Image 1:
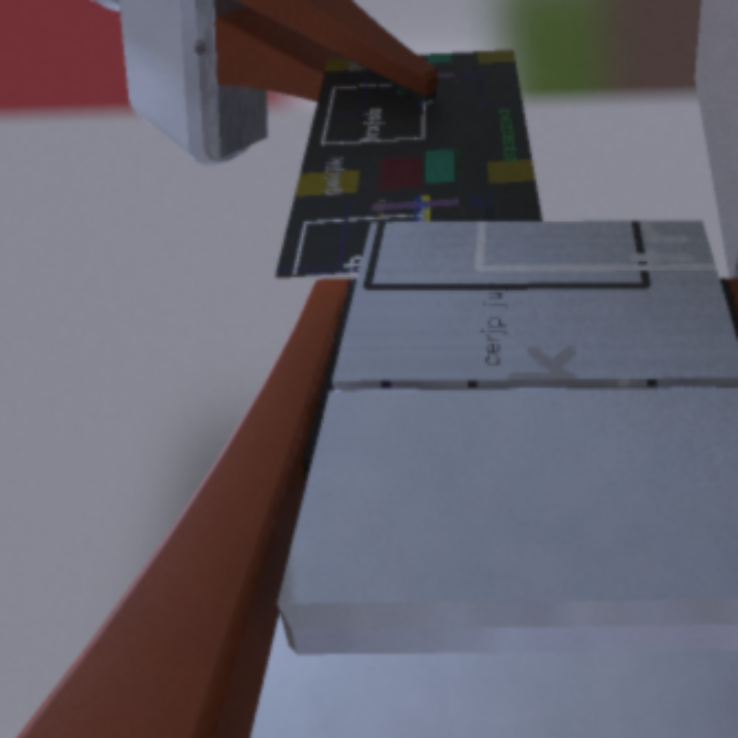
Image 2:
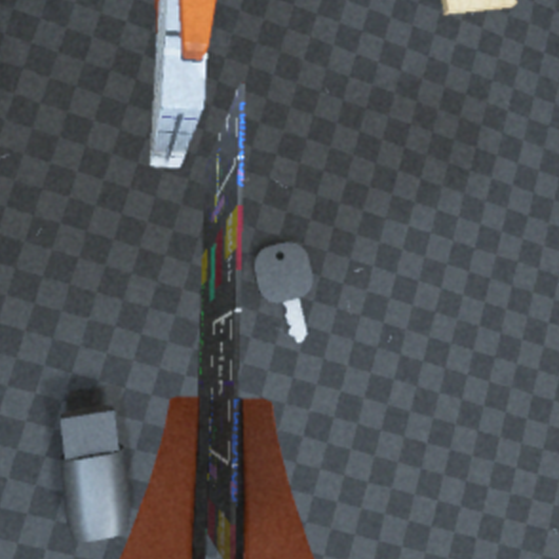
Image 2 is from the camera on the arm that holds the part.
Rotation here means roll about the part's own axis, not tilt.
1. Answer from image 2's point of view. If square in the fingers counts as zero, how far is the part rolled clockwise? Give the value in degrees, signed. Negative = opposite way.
8.0
